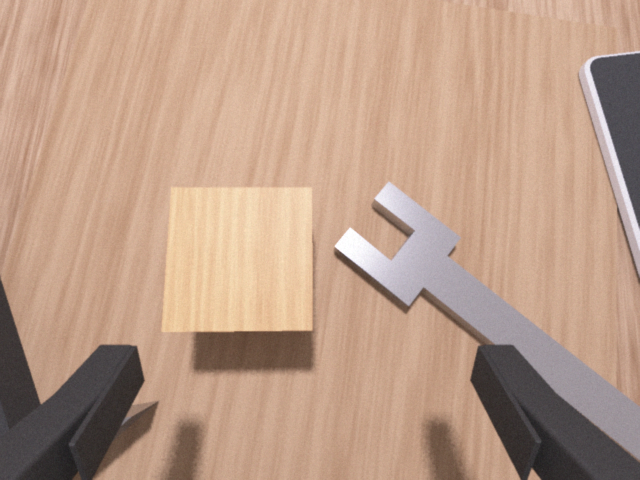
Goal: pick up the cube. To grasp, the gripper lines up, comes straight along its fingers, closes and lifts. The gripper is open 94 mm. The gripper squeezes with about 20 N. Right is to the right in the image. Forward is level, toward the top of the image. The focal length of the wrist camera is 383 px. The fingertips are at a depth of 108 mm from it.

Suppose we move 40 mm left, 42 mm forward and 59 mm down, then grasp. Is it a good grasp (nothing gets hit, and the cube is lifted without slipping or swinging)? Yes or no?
Yes

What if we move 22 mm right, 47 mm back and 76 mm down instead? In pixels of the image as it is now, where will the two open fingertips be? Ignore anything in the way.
[253, 450] and [459, 449]

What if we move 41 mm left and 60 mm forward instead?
[24, 159] and [329, 162]
